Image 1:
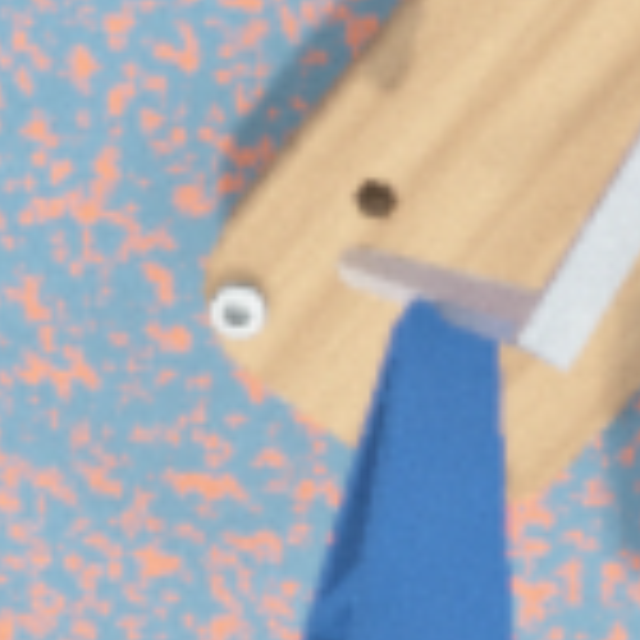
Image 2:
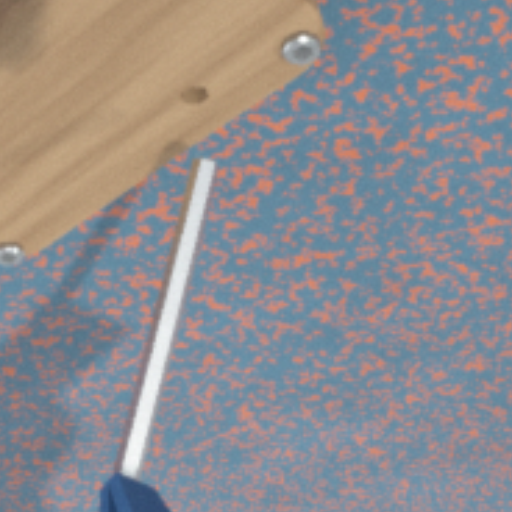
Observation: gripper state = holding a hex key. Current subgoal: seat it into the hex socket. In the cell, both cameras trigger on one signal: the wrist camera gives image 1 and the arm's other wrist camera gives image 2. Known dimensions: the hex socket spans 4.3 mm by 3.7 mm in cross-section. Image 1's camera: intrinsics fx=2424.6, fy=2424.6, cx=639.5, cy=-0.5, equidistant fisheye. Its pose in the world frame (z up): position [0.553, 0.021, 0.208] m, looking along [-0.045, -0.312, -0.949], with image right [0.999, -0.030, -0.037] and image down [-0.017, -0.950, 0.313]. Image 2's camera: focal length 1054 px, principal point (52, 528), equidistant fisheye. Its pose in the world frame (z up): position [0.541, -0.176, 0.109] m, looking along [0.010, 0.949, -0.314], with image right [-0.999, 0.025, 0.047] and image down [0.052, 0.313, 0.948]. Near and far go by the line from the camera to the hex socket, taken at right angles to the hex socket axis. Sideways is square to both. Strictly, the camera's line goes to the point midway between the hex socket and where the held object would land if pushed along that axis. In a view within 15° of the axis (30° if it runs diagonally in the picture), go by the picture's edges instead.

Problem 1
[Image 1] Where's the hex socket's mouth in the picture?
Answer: (376, 199)
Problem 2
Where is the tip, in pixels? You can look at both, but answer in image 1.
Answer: (355, 264)
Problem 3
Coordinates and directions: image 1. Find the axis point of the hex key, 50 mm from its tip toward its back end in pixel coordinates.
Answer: (466, 299)
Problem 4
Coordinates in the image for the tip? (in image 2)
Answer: (206, 162)
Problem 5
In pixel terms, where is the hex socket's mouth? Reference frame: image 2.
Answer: (194, 95)
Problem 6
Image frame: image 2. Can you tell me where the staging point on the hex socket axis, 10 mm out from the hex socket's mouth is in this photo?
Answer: (203, 149)
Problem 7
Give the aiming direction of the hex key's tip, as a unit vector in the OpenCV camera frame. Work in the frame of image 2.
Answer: [0.25, -0.97, -0.06]
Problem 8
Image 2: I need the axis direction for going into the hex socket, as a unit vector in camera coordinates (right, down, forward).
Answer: [-0.05, -0.95, 0.31]
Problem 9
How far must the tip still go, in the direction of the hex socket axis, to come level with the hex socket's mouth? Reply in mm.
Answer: 12.6 mm
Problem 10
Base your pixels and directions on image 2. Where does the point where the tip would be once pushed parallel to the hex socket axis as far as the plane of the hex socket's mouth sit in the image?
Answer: (195, 92)
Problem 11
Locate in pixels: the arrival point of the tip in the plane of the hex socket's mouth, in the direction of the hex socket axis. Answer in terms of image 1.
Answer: (376, 206)
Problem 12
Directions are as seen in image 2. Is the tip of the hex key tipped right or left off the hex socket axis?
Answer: Right
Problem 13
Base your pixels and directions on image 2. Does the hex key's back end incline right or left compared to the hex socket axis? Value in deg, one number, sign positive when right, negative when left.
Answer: -21
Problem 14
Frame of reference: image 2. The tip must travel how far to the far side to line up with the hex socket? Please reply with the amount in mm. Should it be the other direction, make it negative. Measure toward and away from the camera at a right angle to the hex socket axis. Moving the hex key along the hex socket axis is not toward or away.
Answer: +0.6
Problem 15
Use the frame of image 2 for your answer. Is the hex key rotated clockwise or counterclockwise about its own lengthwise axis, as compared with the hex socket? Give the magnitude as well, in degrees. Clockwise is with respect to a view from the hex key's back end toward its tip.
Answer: Can't tell exactly from this view: somewhere between 5 degrees clockwise and 33 degrees counterclockwise. A closer look or another angle would help.
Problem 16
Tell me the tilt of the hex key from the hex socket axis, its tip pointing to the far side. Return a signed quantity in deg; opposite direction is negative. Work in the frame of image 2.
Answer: -18
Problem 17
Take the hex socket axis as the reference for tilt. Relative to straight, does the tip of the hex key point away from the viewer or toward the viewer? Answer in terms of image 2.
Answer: toward
